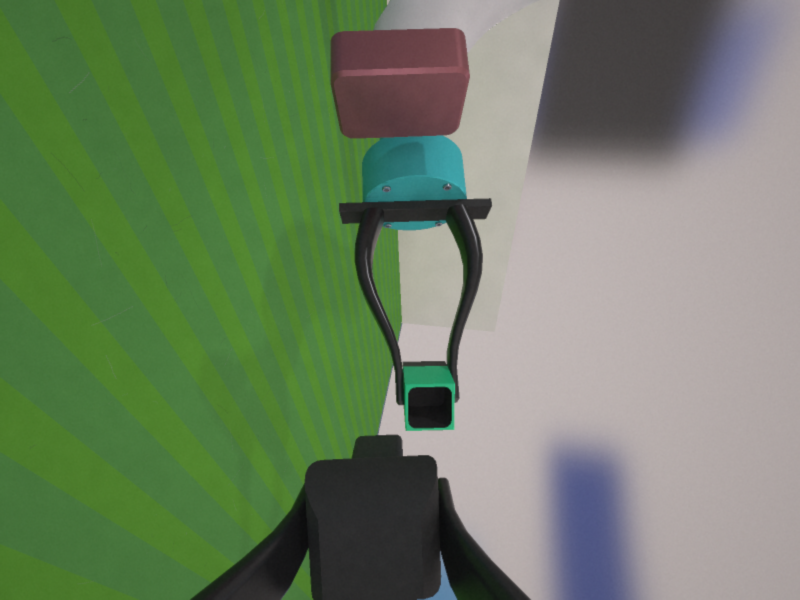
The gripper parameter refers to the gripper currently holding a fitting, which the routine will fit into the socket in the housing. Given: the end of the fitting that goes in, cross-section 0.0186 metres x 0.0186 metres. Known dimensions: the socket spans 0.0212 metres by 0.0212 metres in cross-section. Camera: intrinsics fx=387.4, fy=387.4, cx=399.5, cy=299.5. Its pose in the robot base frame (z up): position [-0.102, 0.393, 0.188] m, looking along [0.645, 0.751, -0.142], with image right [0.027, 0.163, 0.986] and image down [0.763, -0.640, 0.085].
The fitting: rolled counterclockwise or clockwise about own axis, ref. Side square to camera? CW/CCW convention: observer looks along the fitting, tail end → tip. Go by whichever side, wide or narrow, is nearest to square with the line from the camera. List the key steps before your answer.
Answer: Across its tip, its midline runs from (357, 457) to (401, 455)
Square to the camera, that would run from (357, 455) to (401, 458)
So it's rolled about 7° counterclockwise
Final answer: Counterclockwise
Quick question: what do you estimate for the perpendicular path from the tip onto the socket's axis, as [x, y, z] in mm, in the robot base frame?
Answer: [-3.5, 7.0, 22.7]
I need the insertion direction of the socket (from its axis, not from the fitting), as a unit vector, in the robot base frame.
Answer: [0.52, 0.84, -0.18]
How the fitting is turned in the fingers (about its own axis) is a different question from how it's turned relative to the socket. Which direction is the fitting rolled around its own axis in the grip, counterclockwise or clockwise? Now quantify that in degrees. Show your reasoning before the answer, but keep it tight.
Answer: Across its tip, its midline runs from (357, 457) to (401, 455)
Square in the fingers, that would run from (357, 457) to (401, 456)
So it's rolled about 2° counterclockwise
Final answer: Counterclockwise, 2 degrees
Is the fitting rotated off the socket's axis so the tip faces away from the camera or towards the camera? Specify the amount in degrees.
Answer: Away, 5 degrees
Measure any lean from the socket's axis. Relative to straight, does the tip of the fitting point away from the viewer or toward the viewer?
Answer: away
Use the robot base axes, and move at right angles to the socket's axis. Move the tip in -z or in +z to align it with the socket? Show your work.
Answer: Move right ≈ 23.8 mm, along [-0.03, 0.23, 0.97]
Move away from the camera ≈ -3.2 mm, along [0.86, -0.50, 0.14]
z: 23.8 × 0.97 + -3.2 × 0.14 = 22.6 mm
Final answer: +z
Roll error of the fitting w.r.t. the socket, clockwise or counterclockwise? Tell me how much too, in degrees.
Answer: Counterclockwise, 1 degree
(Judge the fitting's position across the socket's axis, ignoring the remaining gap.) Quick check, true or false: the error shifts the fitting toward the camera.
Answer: False
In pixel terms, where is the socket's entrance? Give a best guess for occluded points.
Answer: (430, 407)
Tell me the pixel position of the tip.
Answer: (379, 456)
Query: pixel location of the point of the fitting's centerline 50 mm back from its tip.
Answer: (372, 544)
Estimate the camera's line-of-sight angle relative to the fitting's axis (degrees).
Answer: 26 degrees
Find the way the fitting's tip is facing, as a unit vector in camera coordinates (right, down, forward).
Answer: [-0.02, -0.07, 1.00]
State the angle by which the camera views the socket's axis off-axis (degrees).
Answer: 25 degrees
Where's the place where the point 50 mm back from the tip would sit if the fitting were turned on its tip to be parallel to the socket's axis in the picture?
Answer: (374, 559)
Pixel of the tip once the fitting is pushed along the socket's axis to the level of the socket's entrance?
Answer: (381, 418)
